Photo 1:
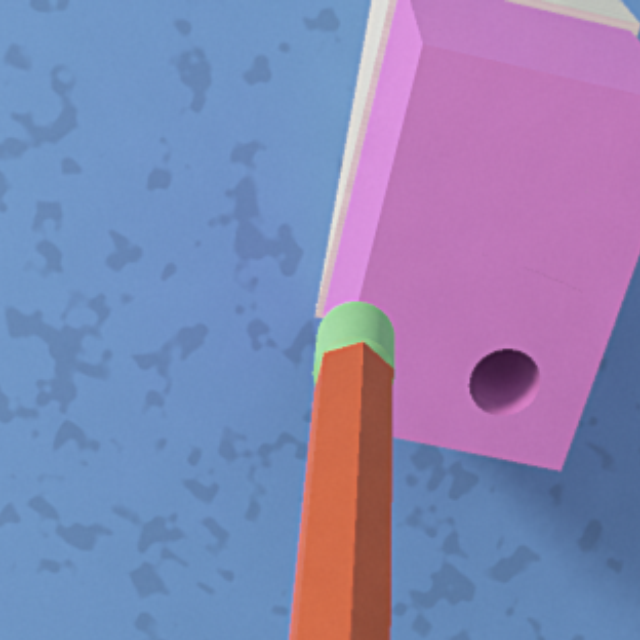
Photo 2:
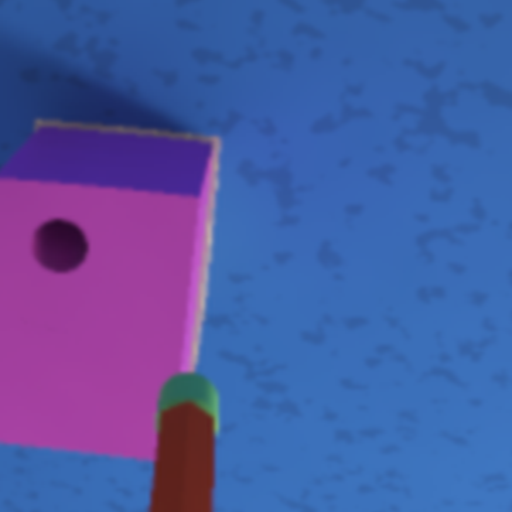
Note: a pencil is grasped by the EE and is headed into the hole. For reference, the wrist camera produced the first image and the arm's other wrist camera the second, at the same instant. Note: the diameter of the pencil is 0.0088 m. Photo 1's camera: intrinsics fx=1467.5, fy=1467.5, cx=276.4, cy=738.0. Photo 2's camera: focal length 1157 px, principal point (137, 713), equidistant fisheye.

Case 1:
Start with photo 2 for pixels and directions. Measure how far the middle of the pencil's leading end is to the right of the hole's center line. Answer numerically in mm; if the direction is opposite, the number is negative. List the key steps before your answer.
Leading end at (188, 396), hole at (59, 246)
Gap along the axis ≈ 26.3 mm
Pushed straight in, it lands at (200, 330)
Its miss has a component of 161.5 px right
Scale that way ≈ 6.06 px/mm
Offset = 161.5 / 6.06 = 26.7 mm
Answer: 26.7

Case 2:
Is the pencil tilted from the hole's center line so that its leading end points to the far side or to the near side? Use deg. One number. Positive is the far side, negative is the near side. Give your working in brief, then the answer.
If it were straight, the pencil would be seen about 26° from end-on
It's seen about 23° from end-on
Its back end leans 26 - 23 = 3° to the near side, so its leading end points to the far side
Answer: 3

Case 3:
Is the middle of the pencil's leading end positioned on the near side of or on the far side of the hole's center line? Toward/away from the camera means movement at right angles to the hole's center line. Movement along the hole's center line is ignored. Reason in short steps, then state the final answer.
Photo 2: leading end at (188, 396), hole at (59, 246)
Photo 1: leading end at (356, 335), hole at (504, 382)
Let g be the gap along the axis, d the offset away from photo 2's camera, and s the offset to the right in photo 2
s ≈ 26.6 mm
In photo 2 it looks 10.1 mm out along the axis: 0.35 g + 0.92 d - 0.18 s = 10.1
In photo 1 it looks -10.0 mm out along the axis: 0.42 g - 0.64 d - 0.64 s = -10.0
Solving: g = 26.2 mm, d = 6.2 mm
Answer: Far side

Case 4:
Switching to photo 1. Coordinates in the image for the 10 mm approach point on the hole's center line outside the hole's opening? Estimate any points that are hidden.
(513, 414)

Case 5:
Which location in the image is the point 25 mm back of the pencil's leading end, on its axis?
(350, 439)

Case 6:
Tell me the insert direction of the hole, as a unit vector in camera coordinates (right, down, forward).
[0.01, -0.61, 0.80]

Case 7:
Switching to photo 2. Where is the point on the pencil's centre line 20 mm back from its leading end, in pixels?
(184, 456)

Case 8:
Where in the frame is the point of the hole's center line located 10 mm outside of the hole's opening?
(48, 265)

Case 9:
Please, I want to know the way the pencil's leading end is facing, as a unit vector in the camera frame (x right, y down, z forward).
[0.07, -0.63, 0.78]

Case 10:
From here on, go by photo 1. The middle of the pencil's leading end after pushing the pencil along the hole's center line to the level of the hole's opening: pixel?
(349, 255)
